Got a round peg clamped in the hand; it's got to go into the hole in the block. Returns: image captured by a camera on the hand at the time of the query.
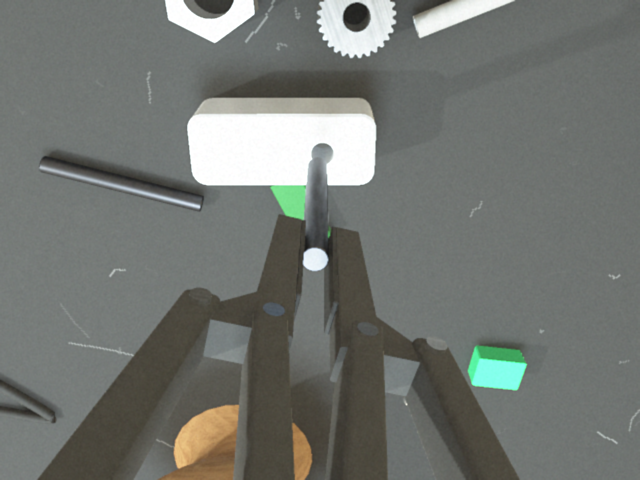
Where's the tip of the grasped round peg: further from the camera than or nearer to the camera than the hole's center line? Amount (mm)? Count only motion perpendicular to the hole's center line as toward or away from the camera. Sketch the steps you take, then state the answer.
Leading end at (317, 166), hole at (322, 154)
Gap along the axis ≈ 15.4 mm
Pushed straight in, it lands at (317, 152)
Its miss has a component of 1.0 px nearer to the camera
Scale that way ≈ 2.4 px/mm
Offset = 1.0 / 2.4 = 0.4 mm
=> 0.4 mm nearer

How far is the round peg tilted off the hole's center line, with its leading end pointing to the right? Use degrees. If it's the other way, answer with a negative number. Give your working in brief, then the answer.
Leading end at (317, 166)
50 mm back along its center line: (315, 224)
If it were straight, that would be at (315, 224)
The difference has a component of 0.0 px to the left
At about 3.33 px/mm, that's 0.0 / 3.33 = 0.0 mm
Its tail end leans asin(0.0 / 50) = 0° that way
=> 0

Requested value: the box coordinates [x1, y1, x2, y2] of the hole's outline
[310, 142, 334, 165]

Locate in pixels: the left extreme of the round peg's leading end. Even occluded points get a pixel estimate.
(307, 166)

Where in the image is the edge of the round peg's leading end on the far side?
(317, 175)

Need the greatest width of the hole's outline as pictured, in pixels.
24

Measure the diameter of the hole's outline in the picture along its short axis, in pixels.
23

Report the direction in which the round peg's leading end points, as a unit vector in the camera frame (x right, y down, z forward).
[0.01, -0.46, 0.89]
